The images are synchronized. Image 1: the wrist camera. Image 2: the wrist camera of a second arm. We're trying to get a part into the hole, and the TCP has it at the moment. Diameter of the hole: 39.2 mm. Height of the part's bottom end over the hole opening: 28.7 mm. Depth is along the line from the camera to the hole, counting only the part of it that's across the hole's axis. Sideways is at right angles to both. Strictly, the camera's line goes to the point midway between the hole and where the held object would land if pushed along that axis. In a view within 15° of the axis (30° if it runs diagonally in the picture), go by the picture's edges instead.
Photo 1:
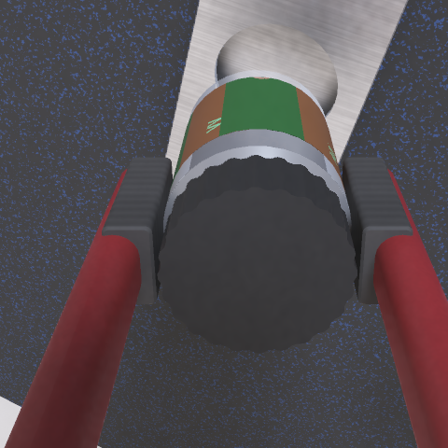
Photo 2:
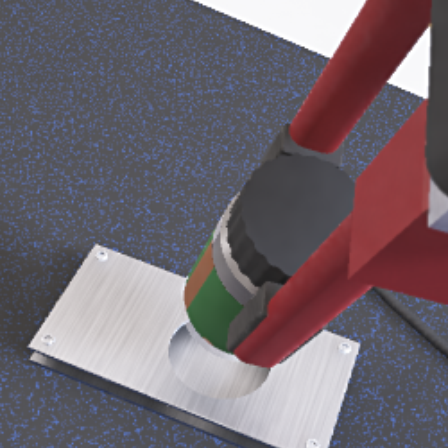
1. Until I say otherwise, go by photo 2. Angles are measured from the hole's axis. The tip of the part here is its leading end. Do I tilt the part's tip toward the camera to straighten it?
Yes.
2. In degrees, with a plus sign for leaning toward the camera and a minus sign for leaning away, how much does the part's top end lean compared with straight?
+13°
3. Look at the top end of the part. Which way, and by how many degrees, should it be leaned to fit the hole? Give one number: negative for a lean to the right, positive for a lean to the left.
+11°
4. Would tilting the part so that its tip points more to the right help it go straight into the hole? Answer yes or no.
yes
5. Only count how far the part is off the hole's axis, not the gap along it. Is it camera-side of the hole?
Yes.
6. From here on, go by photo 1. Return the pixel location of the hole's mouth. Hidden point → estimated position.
(274, 82)
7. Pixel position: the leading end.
(257, 133)
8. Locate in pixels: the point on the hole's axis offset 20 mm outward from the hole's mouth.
(259, 115)
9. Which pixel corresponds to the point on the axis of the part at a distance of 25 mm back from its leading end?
(257, 178)
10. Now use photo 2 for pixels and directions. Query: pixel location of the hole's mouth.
(220, 354)
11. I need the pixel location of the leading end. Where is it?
(233, 309)
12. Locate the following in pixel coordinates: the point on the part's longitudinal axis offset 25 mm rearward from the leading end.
(259, 277)
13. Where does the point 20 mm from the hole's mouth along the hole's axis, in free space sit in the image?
(229, 321)
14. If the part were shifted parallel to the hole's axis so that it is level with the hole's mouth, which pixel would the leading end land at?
(219, 357)
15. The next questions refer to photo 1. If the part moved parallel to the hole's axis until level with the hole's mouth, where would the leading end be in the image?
(279, 83)
